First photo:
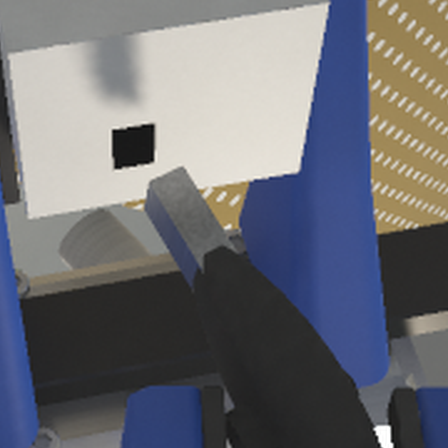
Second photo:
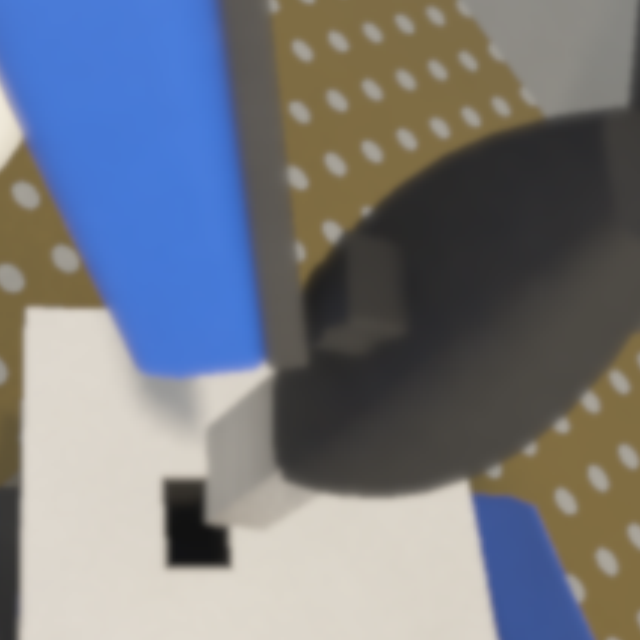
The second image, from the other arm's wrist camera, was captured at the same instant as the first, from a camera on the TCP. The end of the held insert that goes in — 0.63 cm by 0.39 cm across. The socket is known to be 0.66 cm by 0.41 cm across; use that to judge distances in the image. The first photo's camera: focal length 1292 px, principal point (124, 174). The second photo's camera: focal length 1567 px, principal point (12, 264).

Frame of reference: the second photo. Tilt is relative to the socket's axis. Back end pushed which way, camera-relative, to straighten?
Away from the camera.
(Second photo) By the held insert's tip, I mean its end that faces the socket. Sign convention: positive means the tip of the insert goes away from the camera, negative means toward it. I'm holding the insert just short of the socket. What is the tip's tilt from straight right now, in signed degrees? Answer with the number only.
6
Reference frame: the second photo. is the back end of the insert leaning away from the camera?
no
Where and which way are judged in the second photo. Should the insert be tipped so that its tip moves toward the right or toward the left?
Its tip should move toward the right.
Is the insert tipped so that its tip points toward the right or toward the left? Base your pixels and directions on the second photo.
Its tip points toward the left.
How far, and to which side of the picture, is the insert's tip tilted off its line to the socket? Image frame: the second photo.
19° to the left
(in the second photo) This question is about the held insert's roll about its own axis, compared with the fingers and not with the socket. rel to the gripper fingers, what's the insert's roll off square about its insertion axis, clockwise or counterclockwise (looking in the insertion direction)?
clockwise
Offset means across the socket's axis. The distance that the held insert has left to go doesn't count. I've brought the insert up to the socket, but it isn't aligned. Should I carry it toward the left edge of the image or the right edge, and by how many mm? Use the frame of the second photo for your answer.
The left edge, 1.7 mm
